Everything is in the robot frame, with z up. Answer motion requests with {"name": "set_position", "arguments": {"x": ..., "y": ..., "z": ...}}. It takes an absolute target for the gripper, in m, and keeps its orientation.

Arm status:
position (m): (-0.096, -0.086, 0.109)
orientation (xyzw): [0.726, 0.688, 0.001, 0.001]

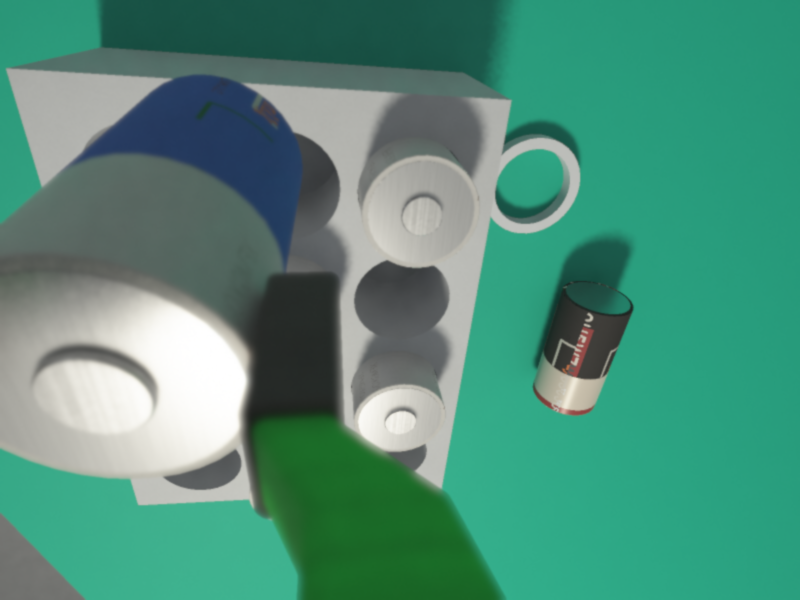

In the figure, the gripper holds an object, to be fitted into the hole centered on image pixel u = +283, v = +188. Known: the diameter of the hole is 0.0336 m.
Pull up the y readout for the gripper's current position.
-0.086
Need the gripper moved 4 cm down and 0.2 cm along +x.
{"name": "set_position", "arguments": {"x": -0.094, "y": -0.086, "z": 0.069}}
